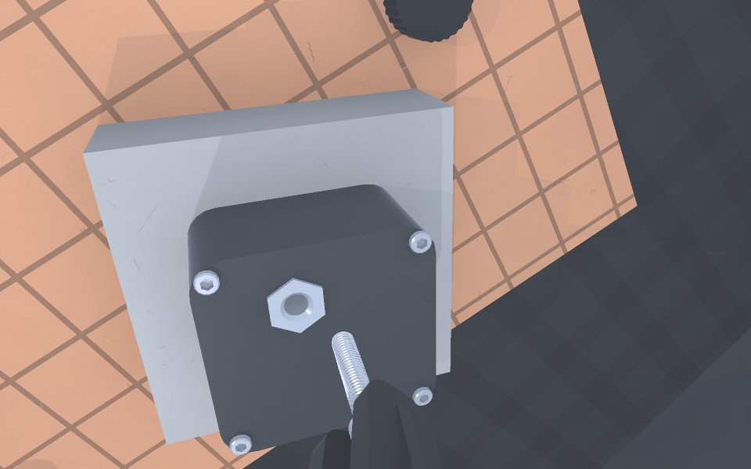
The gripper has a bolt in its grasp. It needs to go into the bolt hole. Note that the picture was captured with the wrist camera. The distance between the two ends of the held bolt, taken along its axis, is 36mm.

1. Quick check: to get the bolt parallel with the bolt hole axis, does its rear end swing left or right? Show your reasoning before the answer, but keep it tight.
Tip at [342, 340]
20 mm back along its center line: [358, 388]
If it were straight, that would be at [364, 390]
The difference has a component of 5.2 px left
At about 4.42 px/mm, that's 5.2 / 4.42 = 1.2 mm
Its rear end leans asin(1.2 / 20) = 3° that way, so its tip points right
Answer: right

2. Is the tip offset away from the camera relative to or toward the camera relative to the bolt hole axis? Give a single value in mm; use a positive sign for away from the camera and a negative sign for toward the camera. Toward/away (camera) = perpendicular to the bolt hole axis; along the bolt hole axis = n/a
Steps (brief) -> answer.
Tip at [342, 340], bolt hole at [297, 307]
Gap along the axis ≈ 24.7 mm
Pushed straight in, it lands at [321, 293]
Its miss has a component of 3.2 px toward the camera
Scale that way ≈ 2.83 px/mm
Offset = 3.2 / 2.83 = 1.1 mm
Answer: -1.1

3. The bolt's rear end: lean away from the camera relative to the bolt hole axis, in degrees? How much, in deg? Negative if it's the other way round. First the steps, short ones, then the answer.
If it were straight, the bolt would be seen about 38° from end-on
It's seen about 34° from end-on
Its rear end leans 38 - 34 = 4° toward the camera, so its tip points away from the camera
Answer: -4

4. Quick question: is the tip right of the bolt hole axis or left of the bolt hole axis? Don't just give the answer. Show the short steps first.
Tip at [342, 340], bolt hole at [297, 307]
Gap along the axis ≈ 24.7 mm
Pushed straight in, it lands at [321, 293]
Its miss has a component of 27.6 px right
Scale that way ≈ 3.4 px/mm
Offset = 27.6 / 3.4 = 8.1 mm
Answer: right

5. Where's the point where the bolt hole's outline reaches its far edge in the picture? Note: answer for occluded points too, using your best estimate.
[301, 316]

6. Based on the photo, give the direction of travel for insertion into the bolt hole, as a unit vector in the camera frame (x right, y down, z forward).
[-0.30, -0.40, 0.86]

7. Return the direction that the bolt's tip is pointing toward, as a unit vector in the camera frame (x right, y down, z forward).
[-0.23, -0.37, 0.90]

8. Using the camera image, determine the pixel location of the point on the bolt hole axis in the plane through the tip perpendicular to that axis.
[314, 356]
